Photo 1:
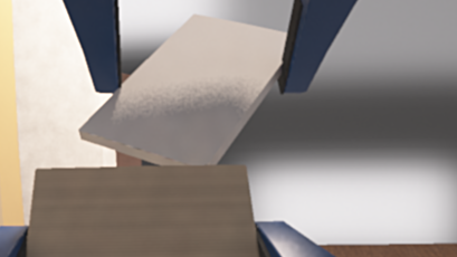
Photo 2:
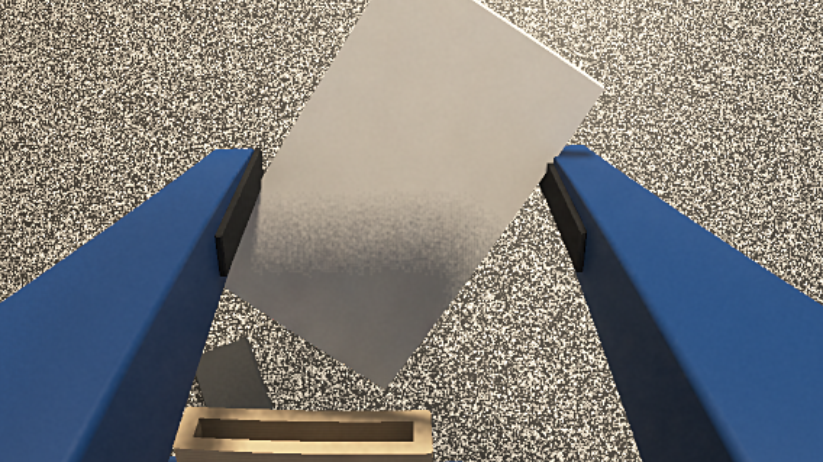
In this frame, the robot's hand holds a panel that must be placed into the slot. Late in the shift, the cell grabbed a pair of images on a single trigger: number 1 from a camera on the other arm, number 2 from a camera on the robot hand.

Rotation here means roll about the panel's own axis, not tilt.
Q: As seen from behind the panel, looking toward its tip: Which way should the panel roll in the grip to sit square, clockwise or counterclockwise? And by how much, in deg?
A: 9.1° counterclockwise
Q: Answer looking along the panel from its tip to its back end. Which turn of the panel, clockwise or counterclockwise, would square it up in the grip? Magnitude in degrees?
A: 9.1° clockwise
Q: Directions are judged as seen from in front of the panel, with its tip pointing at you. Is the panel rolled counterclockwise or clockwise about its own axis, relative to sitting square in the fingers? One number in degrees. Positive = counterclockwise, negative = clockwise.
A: 9.1
